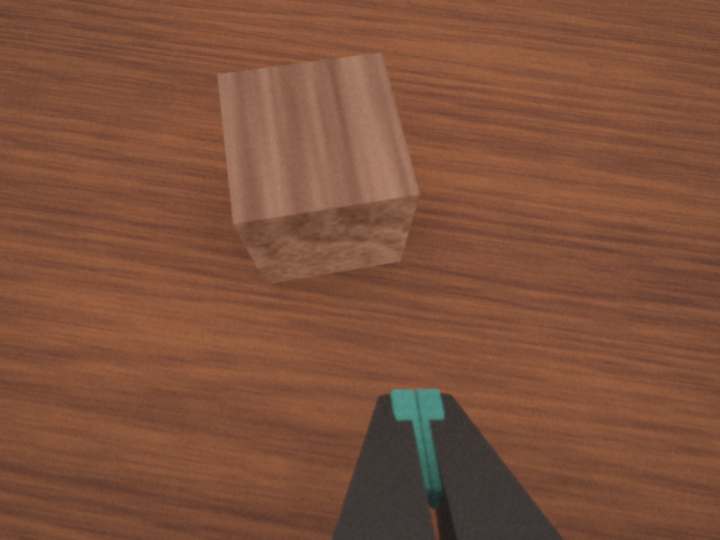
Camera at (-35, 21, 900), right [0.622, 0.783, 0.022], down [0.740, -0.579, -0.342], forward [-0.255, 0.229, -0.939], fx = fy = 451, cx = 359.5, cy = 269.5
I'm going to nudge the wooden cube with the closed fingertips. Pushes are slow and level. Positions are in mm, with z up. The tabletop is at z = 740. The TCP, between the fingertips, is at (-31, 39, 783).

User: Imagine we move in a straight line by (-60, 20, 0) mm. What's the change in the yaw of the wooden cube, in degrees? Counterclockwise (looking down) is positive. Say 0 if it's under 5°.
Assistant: 0
